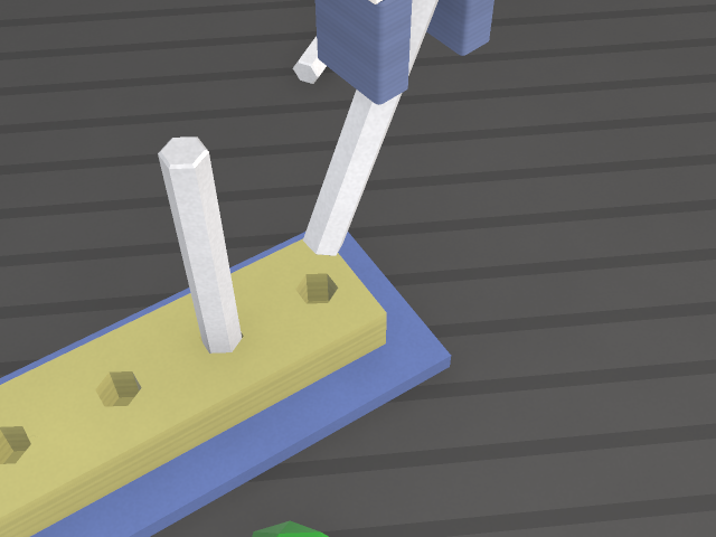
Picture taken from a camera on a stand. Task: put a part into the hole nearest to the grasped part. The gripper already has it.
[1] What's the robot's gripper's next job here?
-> Swing the part's back end 18° left and 8° closer to the camera, pivoting on its bottom. Twist it 8° clockwise, as seen from its back end. Move the part 1.6 mm left and 2.6 mm farther from the camera. Then push it straight in.

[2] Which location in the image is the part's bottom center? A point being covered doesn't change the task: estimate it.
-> (322, 244)

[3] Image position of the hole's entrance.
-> (316, 288)

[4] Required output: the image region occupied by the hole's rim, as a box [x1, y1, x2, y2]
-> [296, 273, 337, 303]

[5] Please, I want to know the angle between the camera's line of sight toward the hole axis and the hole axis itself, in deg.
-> 37

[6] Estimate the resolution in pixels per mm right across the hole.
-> 4.6

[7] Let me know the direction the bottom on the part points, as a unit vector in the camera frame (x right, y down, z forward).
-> [-0.29, 0.70, 0.65]

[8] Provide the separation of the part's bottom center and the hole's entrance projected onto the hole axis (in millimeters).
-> 18.3

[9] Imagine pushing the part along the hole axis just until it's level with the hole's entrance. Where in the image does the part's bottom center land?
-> (324, 297)
